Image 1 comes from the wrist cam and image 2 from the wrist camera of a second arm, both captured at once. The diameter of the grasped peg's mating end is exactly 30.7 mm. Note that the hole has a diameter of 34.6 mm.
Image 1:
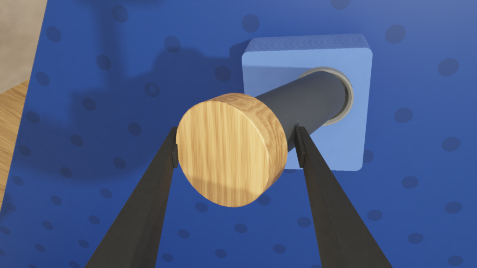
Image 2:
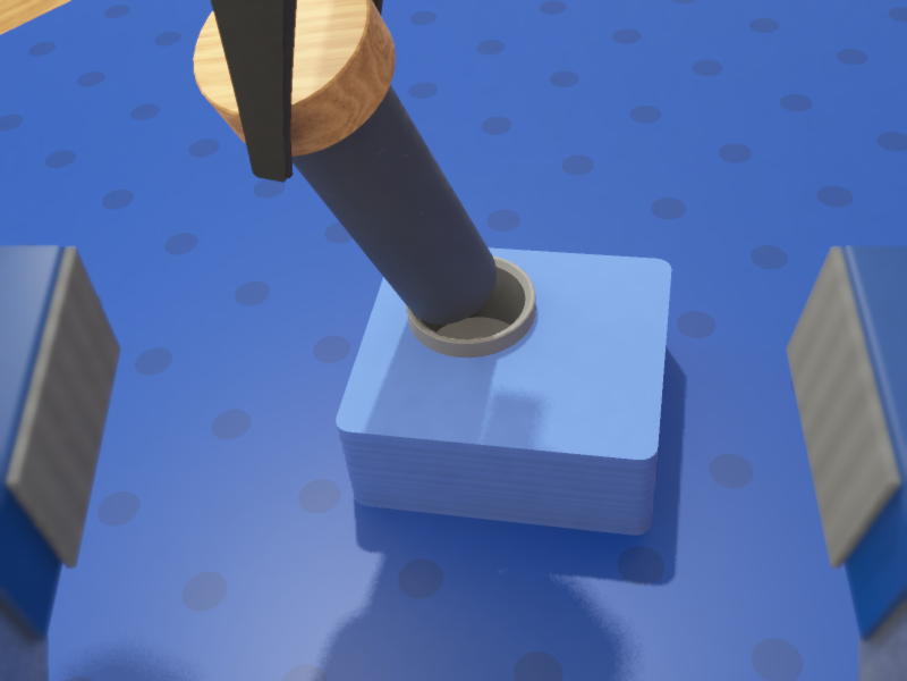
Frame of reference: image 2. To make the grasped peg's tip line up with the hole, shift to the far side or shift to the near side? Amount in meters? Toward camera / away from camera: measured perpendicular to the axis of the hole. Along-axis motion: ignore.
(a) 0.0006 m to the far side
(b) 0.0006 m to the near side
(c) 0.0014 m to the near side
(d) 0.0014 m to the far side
c
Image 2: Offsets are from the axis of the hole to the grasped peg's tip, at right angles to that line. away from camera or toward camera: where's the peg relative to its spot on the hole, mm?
away from camera, 1.4 mm
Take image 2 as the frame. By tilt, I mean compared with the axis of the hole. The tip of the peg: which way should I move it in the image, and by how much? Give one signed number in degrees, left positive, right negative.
15°
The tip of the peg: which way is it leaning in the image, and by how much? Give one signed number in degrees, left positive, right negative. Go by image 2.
-15°
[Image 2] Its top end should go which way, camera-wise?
Away from the camera.
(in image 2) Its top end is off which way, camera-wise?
Toward the camera.
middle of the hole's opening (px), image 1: [321, 99]
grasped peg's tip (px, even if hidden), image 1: [322, 94]
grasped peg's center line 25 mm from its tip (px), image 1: [308, 102]
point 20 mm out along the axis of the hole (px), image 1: [322, 112]
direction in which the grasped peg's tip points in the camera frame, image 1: [0.51, -0.28, 0.81]
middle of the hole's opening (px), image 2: [470, 296]
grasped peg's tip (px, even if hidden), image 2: [451, 282]
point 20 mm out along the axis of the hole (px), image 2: [465, 248]
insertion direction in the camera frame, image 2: [0.08, 0.70, 0.71]
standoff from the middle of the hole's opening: 0.0053 m
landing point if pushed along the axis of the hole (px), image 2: [452, 295]
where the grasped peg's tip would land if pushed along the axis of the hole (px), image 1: [322, 91]
